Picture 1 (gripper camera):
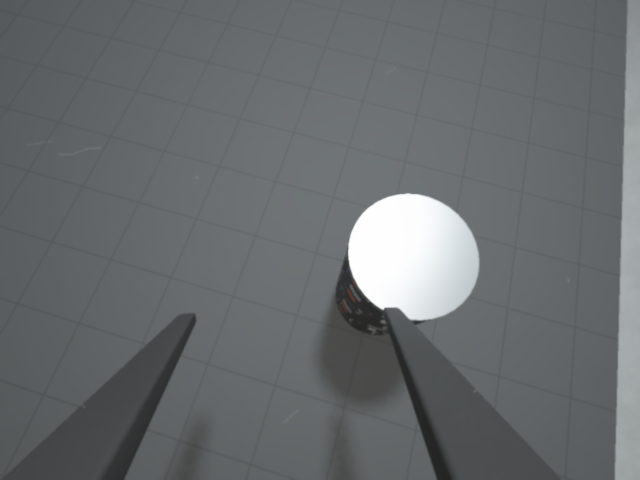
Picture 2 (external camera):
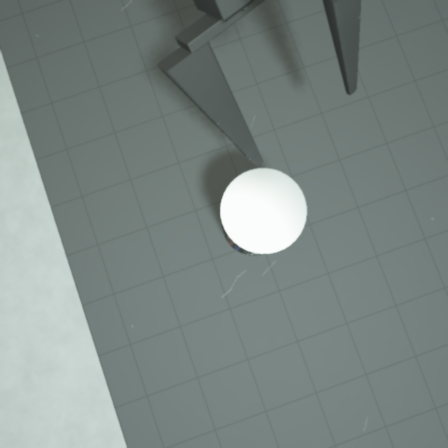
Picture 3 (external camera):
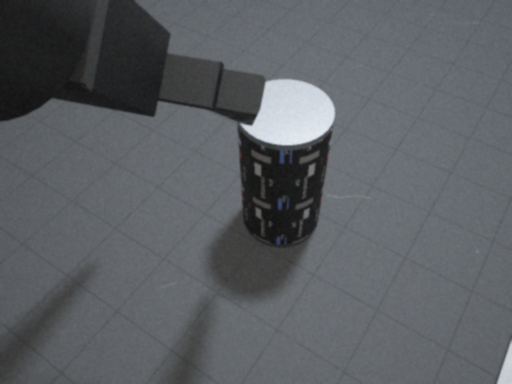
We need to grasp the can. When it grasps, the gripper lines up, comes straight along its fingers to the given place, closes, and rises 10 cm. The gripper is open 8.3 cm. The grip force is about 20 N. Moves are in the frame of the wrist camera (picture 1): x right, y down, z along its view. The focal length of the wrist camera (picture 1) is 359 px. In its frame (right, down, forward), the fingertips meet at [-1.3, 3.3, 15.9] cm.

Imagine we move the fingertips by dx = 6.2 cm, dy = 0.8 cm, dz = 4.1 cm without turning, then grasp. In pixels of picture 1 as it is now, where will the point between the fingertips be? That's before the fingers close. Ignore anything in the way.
[407, 314]

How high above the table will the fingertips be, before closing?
9.4 cm

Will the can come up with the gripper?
No.

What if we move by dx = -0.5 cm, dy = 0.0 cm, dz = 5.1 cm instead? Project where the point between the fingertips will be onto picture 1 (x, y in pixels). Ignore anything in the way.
[288, 296]

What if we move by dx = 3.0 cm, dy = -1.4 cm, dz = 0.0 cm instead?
[356, 283]

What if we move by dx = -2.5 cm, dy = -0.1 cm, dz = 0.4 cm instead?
[235, 310]

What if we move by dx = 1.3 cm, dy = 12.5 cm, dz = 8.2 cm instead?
[319, 474]
